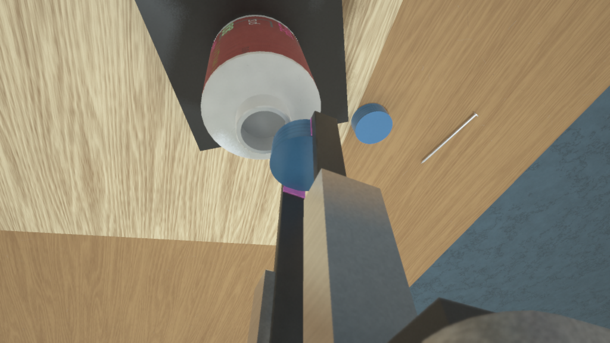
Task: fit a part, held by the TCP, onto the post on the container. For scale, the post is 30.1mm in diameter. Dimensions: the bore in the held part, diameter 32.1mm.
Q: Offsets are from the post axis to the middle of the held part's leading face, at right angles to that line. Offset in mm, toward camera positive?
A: -11.5 mm
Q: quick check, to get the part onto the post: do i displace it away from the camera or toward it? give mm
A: toward the camera, 11.5 mm
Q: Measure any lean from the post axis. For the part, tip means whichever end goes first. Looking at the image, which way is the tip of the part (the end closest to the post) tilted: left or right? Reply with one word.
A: right
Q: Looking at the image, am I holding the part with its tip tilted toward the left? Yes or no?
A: No
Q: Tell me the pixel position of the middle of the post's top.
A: (264, 131)
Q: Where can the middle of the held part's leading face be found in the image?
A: (305, 147)
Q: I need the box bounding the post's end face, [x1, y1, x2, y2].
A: [236, 107, 291, 153]
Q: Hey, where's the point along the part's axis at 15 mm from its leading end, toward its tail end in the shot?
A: (304, 164)
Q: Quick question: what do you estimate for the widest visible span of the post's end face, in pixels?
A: 55 px
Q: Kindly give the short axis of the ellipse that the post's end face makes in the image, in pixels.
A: 46 px
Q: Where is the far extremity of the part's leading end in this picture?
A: (308, 172)
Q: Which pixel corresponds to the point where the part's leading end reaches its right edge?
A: (338, 144)
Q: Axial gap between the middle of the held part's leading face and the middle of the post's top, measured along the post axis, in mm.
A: 4.4 mm
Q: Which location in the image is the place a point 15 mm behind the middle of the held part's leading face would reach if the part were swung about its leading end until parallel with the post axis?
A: (309, 164)
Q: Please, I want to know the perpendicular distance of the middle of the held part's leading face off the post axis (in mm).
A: 22.9 mm
